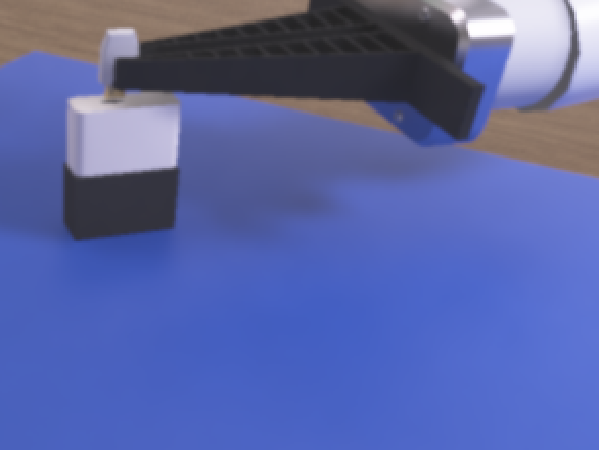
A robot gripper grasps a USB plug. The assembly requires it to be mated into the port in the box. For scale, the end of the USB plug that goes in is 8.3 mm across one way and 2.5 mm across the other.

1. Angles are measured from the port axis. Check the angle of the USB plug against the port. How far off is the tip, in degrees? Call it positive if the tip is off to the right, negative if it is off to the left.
-3°
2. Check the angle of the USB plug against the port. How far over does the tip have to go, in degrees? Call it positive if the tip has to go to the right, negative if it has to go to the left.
+3°
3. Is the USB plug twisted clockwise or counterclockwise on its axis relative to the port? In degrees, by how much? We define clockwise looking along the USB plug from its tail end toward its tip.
Can't tell exactly from this view: probably between 37° clockwise and 7° counterclockwise. A closer look or another angle would help.
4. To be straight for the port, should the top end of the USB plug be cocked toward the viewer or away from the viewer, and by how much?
Away from the viewer, 9°
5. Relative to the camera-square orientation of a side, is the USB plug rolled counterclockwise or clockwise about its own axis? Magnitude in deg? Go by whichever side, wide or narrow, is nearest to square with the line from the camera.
Can't tell exactly from this view: probably between 8° counterclockwise and 52° counterclockwise. A closer look or another angle would help.
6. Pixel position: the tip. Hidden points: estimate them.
(114, 97)
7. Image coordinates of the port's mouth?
(112, 101)
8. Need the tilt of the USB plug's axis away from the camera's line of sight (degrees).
60°
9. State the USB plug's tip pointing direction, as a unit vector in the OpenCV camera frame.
[-0.10, 0.74, 0.67]
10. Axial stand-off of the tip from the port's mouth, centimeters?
0.20 cm
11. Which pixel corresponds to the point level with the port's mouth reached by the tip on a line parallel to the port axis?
(114, 102)
